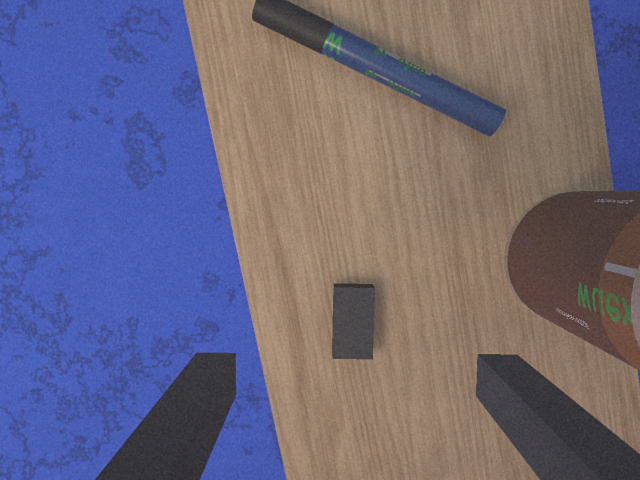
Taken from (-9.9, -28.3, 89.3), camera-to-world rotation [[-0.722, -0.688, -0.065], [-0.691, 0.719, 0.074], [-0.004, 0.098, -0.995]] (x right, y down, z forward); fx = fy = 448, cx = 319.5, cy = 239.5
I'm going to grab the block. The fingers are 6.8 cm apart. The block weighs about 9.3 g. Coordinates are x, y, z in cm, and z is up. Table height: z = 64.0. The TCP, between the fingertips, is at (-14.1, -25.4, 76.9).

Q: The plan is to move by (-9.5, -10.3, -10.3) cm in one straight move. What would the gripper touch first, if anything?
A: The can

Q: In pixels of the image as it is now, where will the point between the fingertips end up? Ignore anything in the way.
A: (613, 277)

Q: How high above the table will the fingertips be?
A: 2.5 cm

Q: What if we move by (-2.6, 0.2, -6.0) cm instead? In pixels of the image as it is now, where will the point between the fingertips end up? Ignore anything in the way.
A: (386, 362)
